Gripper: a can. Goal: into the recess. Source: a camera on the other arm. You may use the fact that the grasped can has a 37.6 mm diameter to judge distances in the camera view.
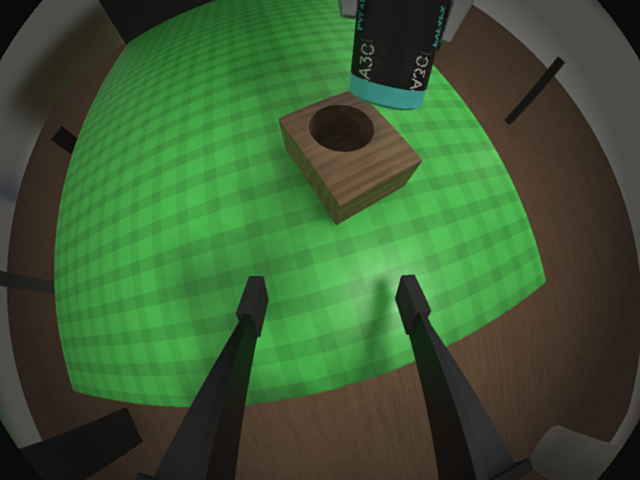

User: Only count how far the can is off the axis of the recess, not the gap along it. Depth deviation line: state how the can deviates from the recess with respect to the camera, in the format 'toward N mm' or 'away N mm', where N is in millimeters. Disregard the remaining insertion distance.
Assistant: toward 2.2 mm
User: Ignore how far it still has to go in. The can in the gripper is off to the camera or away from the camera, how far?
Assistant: To the camera, 2.2 mm.
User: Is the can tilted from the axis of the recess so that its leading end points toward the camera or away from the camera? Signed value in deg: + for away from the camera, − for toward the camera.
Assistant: -21
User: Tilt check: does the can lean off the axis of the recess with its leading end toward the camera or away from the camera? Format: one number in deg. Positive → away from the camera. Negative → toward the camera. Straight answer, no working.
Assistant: -21
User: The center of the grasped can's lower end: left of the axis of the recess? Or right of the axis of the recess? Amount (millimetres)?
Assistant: Right, 20.6 mm
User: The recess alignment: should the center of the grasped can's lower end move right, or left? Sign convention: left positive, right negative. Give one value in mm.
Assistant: 20.6
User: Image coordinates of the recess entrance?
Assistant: (341, 126)
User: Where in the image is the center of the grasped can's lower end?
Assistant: (385, 97)
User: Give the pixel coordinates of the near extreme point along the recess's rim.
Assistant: (335, 151)
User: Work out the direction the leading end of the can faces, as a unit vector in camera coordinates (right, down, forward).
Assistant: [-0.03, 0.56, 0.82]
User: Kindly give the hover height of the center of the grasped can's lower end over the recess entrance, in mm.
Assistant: 33.1 mm
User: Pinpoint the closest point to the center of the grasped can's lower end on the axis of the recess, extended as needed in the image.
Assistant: (346, 86)
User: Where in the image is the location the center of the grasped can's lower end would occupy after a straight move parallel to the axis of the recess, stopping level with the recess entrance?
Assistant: (373, 135)
